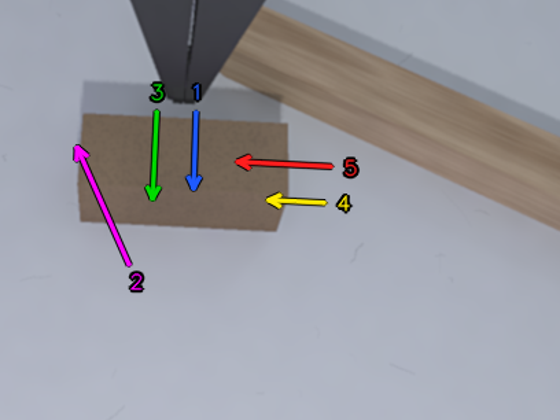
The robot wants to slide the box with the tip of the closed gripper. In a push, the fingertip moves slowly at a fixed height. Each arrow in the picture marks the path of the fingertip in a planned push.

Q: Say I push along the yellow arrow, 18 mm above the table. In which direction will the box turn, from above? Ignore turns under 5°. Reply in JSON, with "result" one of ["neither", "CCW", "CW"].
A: {"result": "neither"}
